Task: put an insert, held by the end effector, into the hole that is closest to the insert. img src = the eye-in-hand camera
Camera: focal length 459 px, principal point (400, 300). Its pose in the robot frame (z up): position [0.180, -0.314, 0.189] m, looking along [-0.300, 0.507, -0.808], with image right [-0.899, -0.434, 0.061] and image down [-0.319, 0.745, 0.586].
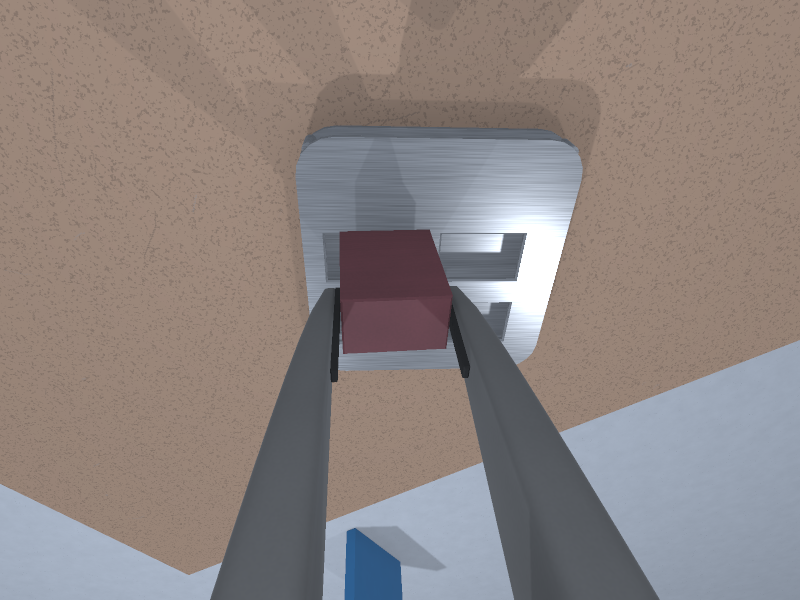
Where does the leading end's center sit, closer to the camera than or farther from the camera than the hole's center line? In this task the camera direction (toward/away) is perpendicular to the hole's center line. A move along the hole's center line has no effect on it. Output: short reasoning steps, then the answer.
Leading end at (384, 254), hole at (367, 258)
Gap along the axis ≈ 10.7 mm
Pushed straight in, it lands at (383, 241)
Its miss has a component of 16.2 px closer to the camera
Scale that way ≈ 2.02 px/mm
Offset = 16.2 / 2.02 = 8.0 mm
=> Closer
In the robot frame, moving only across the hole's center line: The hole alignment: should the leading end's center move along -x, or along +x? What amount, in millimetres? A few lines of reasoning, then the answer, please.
Move right ≈ -7.1 mm, along [-0.90, -0.44, 0.00]
Move farther from the camera ≈ 8.0 mm, along [-0.44, 0.90, 0.00]
x: -7.1 × -0.9 + 8.0 × -0.44 = 2.9 mm
=> 2.9 mm +x
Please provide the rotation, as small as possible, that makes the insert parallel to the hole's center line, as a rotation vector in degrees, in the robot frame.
[-1, 3, 0]
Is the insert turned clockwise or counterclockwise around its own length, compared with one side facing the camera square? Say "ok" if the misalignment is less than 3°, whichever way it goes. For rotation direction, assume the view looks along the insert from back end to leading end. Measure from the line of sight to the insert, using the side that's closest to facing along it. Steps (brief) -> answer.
Across its leading end, its midline runs from (342, 255) to (425, 253)
Square to the camera, that would run from (343, 261) to (425, 247)
So it's rolled about 9° clockwise
=> Clockwise
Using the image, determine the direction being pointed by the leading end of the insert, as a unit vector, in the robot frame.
[0.05, 0.02, -1.00]
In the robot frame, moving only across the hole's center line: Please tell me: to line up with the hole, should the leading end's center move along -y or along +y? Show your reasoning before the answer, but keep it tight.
Move right ≈ -7.1 mm, along [-0.90, -0.44, 0.00]
Move farther from the camera ≈ 8.0 mm, along [-0.44, 0.90, 0.00]
y: -7.1 × -0.44 + 8.0 × 0.9 = 10.3 mm
=> +y
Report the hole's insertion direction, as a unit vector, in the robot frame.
[0.00, 0.00, -1.00]
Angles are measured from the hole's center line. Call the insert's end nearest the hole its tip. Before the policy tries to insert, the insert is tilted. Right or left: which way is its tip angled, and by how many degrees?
Left, 3 degrees
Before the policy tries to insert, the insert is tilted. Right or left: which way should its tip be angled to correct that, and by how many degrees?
Right, 3 degrees
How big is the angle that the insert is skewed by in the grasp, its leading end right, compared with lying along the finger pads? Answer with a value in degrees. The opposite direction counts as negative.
-2
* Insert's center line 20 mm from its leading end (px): (388, 281)
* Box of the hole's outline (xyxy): [324, 234, 410, 280]
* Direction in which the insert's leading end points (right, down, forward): [-0.11, -0.59, 0.80]
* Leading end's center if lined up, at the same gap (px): (368, 271)
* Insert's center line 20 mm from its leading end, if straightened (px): (386, 281)
